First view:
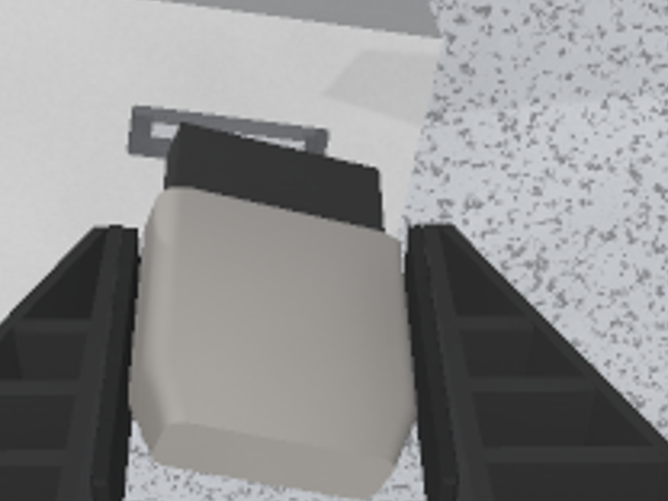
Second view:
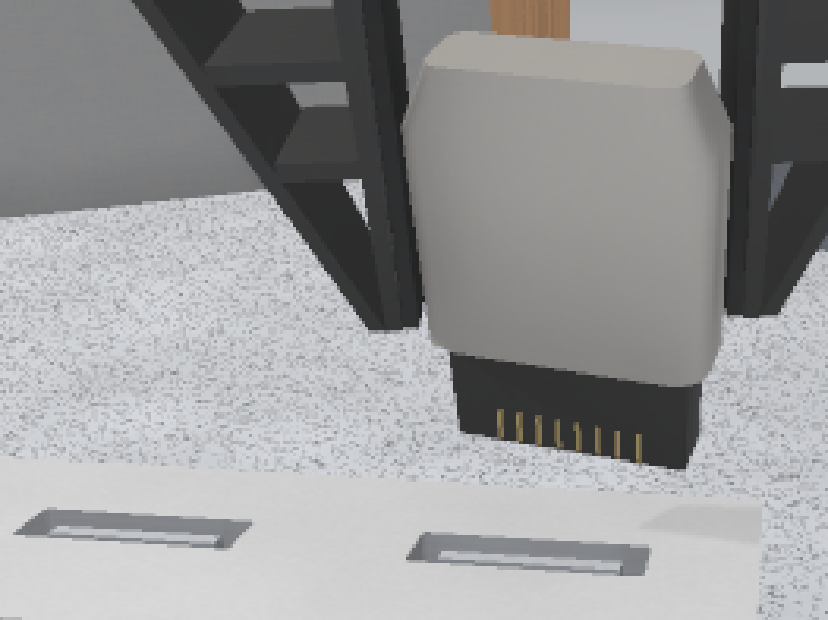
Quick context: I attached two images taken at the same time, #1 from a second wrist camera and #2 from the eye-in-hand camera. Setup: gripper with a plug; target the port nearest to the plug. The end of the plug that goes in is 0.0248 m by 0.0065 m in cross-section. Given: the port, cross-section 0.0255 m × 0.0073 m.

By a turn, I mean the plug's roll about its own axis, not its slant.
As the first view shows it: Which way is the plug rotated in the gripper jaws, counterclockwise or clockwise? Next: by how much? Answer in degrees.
clockwise, 19°
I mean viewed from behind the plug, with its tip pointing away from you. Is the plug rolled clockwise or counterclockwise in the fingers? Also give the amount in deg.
clockwise, 19°
